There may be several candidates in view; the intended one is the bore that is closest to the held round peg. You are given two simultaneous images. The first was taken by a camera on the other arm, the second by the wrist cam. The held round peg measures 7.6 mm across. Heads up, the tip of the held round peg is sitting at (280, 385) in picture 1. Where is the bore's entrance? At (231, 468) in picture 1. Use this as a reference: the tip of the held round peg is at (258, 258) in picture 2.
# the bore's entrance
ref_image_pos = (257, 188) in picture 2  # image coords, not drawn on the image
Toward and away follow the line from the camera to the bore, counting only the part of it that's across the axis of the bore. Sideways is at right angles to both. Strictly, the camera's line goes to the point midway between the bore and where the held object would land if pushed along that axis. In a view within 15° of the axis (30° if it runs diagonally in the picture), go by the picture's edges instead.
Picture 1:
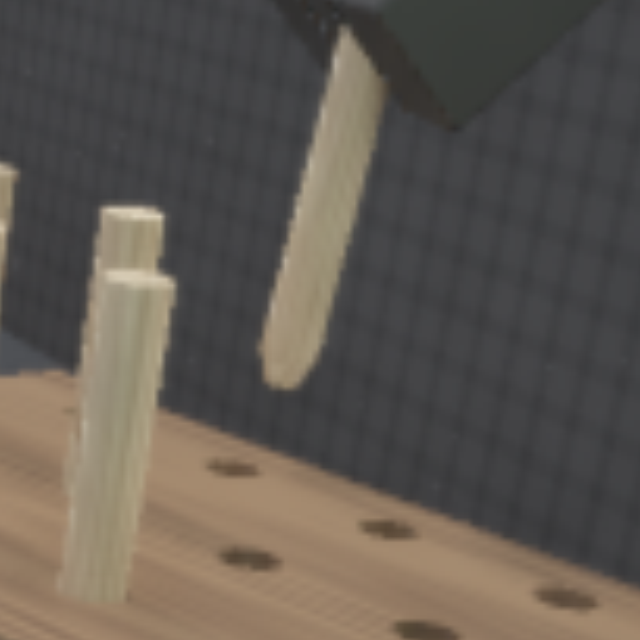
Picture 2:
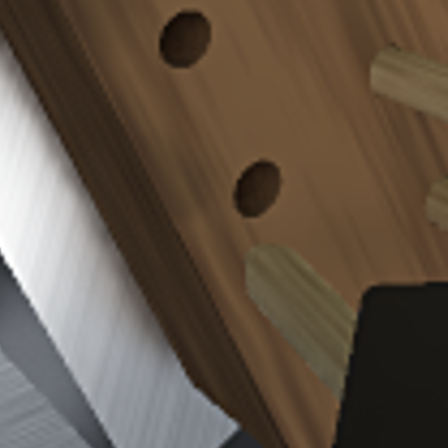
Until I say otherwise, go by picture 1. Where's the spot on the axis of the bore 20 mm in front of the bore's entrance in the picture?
(256, 322)
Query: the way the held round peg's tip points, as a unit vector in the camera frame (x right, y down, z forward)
[-0.20, 0.94, 0.27]
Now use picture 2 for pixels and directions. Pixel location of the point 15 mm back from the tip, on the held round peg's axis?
(312, 316)
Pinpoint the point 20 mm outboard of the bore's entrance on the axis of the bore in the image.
(342, 237)
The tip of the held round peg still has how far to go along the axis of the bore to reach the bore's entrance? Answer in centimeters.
1.1 cm
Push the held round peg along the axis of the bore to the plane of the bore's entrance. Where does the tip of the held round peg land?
(216, 230)
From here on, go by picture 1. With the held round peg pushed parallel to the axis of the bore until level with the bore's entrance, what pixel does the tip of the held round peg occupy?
(267, 461)
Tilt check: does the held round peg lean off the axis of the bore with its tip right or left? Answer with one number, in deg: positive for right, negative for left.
-5
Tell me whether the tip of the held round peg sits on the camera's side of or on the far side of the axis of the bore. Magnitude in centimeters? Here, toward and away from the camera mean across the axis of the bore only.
0.6 cm to the far side
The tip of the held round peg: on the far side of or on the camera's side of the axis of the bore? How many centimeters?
0.6 cm to the far side
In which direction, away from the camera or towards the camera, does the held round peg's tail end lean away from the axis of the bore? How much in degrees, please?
7° away
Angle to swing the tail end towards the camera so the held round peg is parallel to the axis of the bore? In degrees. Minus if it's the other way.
7
